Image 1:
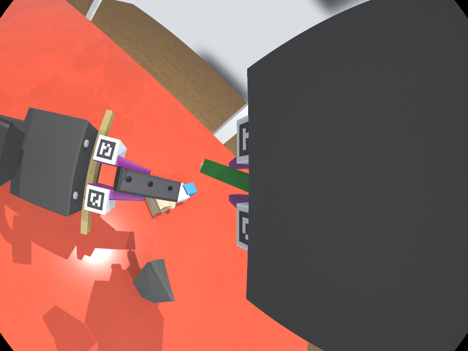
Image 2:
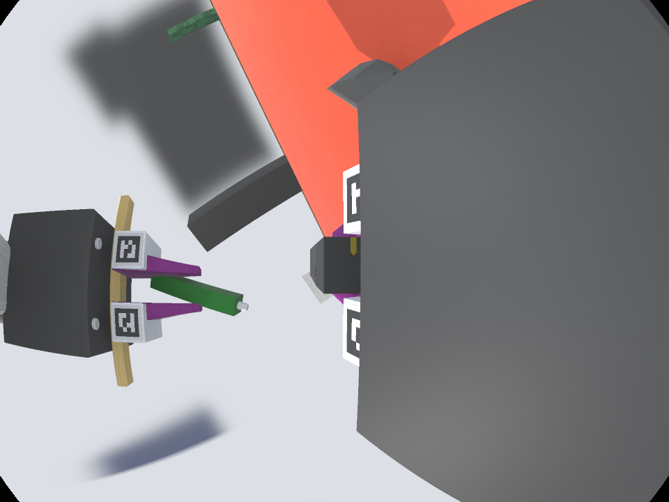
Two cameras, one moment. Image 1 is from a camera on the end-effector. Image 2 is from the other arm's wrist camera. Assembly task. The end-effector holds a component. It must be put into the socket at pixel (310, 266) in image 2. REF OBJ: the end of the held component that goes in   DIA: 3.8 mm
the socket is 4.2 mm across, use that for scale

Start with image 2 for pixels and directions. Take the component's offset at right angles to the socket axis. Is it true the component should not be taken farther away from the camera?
Yes
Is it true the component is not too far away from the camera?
No
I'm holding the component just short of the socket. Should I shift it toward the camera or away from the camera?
I should shift it toward the camera.
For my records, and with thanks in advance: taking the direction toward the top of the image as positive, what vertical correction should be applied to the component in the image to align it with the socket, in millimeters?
+18.5 mm
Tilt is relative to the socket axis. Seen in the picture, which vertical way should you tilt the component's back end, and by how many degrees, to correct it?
Down, 13°
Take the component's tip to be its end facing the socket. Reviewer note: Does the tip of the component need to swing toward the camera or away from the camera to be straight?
The tip needs to swing 7° away from the camera.
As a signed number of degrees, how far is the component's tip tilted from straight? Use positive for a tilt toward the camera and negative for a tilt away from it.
+7°
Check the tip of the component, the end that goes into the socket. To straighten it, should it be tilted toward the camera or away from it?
Away from it
